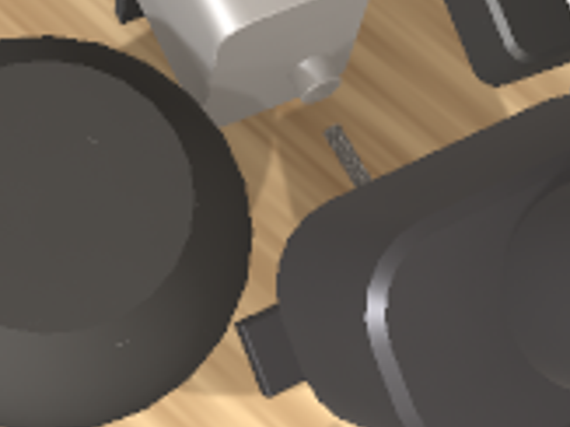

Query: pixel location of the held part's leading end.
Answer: (331, 129)

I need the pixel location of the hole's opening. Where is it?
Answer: (322, 91)

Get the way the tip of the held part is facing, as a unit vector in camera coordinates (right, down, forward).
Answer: [-0.45, -0.77, 0.46]

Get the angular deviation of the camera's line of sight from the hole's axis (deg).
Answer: 70°

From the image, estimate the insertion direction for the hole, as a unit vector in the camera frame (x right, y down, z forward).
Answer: [-0.41, -0.79, 0.45]

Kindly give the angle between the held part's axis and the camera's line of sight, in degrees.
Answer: 71°

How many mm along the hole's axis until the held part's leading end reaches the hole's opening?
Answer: 10.5 mm

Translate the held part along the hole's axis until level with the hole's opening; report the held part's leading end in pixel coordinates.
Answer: (312, 94)

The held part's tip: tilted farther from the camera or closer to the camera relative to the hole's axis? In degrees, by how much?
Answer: Hard to tell from this view: probably between 8° closer and 32° farther. I'd look again from closer, or from another side.

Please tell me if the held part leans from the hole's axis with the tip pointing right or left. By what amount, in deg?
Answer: Left, 3°

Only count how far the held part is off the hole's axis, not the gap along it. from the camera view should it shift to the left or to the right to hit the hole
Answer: to the right

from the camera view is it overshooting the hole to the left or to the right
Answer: to the left

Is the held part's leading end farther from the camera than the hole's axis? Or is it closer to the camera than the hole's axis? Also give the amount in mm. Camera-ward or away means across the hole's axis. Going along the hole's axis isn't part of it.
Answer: Can't tell exactly from this view: probably between 11.0 mm closer and 0.0 mm. A closer look or another angle would help.
